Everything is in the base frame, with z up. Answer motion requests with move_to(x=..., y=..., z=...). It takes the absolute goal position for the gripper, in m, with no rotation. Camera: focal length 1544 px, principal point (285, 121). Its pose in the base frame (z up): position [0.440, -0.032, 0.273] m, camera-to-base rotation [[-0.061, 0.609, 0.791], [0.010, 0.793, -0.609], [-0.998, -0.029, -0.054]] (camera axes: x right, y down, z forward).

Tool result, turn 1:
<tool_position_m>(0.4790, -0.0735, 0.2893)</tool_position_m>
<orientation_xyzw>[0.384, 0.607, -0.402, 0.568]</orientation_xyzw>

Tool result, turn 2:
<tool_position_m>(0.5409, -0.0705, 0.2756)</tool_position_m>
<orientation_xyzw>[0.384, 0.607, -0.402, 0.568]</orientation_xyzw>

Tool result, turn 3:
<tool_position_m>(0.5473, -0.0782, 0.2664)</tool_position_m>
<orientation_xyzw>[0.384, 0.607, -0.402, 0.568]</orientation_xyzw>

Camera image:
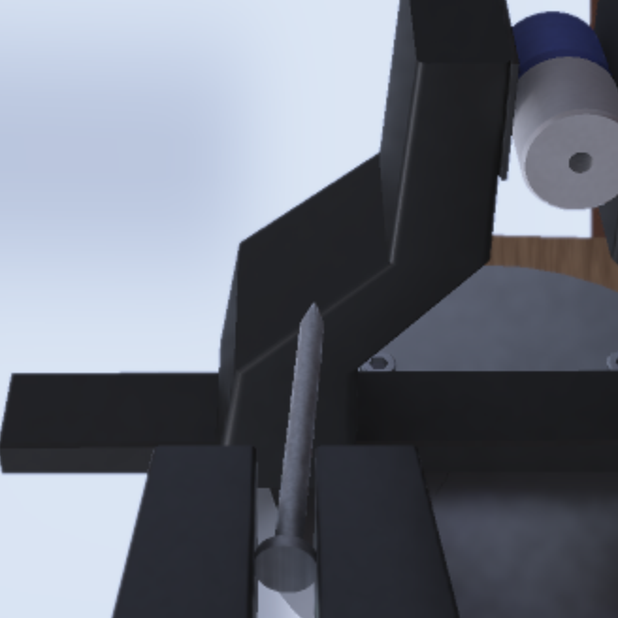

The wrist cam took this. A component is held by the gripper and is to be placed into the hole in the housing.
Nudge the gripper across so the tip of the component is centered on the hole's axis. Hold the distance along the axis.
move_to(x=0.5462, y=-0.0777, z=0.2394)
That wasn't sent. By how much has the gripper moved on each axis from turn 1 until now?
(0.0683, -0.0047, -0.0229)
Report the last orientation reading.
[0.384, 0.607, -0.402, 0.568]
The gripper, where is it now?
(0.5473, -0.0782, 0.2664)
